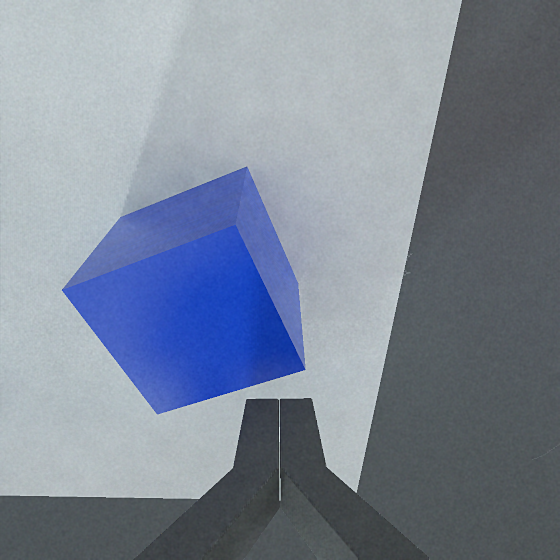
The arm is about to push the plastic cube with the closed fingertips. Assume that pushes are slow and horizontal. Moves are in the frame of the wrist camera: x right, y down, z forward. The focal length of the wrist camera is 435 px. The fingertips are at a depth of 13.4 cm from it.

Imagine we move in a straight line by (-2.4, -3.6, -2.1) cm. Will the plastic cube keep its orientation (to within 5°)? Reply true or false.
false
